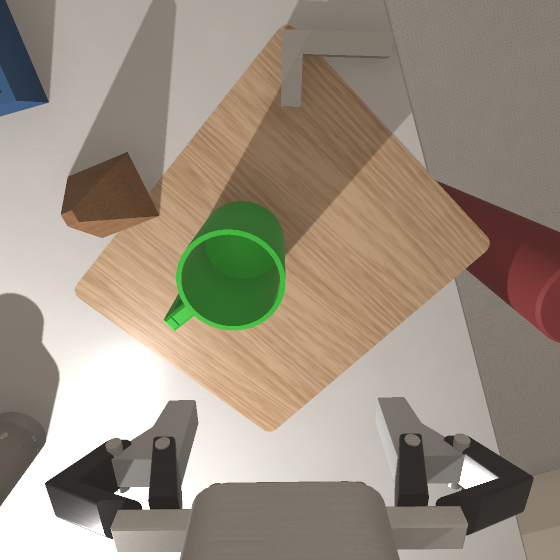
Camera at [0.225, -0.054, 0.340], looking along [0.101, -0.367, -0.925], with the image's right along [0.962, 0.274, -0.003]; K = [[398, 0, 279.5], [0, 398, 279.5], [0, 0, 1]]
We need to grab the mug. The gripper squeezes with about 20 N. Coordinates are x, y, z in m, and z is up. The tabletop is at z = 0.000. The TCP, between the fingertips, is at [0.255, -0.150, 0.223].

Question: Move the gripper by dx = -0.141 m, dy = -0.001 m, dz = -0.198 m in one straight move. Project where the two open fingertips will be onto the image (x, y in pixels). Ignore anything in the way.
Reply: [70, 203] and [153, 201]

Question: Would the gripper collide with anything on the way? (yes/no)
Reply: yes
